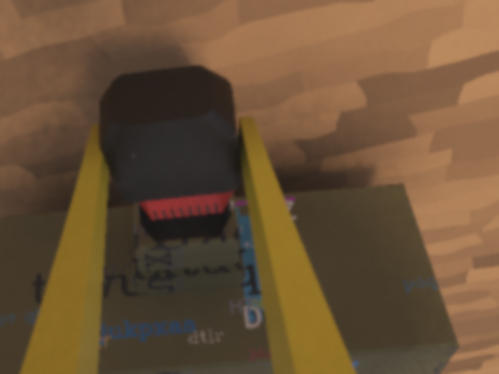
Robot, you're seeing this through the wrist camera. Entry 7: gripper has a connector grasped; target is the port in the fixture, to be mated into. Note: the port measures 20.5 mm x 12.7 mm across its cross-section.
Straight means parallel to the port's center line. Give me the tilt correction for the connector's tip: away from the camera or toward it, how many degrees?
Toward the camera, 5°
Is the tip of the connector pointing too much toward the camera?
No
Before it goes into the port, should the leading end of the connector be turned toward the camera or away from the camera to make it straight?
toward
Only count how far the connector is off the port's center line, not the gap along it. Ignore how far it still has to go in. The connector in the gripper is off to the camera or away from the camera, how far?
To the camera, 4.7 mm.
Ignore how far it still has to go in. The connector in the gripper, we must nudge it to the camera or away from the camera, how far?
Away from the camera, 4.7 mm.
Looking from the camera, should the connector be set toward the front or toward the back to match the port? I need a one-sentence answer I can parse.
It should be set toward the back.
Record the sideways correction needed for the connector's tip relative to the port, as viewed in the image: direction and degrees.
Left, 6°
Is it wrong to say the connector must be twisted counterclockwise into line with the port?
No
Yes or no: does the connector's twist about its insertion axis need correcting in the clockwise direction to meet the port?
No
